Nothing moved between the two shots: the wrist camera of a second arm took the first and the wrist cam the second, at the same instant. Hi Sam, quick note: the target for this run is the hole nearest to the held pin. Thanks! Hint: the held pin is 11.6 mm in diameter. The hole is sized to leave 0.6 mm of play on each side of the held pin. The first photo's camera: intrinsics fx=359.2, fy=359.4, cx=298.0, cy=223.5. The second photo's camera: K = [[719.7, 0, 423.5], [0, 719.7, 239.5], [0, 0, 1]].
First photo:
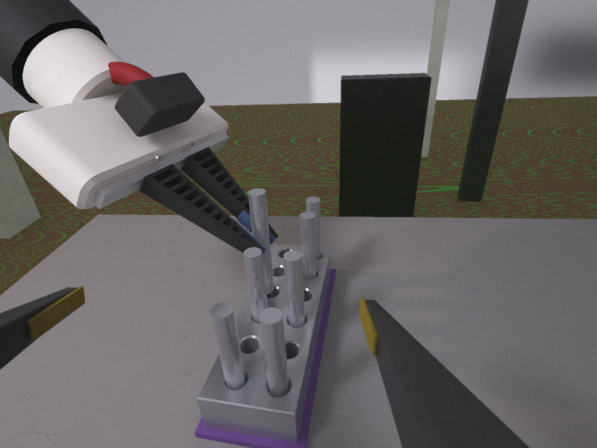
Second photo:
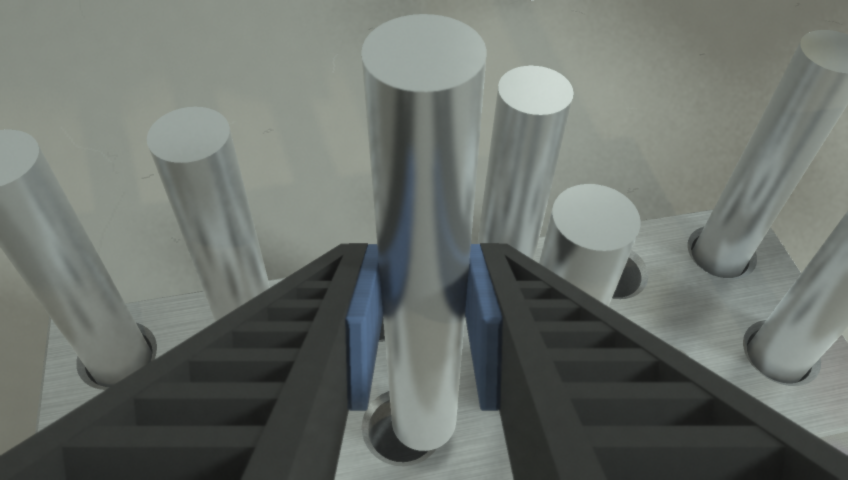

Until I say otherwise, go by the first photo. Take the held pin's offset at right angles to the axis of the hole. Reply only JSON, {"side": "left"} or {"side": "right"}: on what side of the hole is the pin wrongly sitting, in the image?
{"side": "left"}
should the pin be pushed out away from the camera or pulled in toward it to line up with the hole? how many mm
pushed out away from the camera, 2.8 mm
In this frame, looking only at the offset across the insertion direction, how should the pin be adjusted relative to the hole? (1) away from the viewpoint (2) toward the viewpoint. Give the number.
1
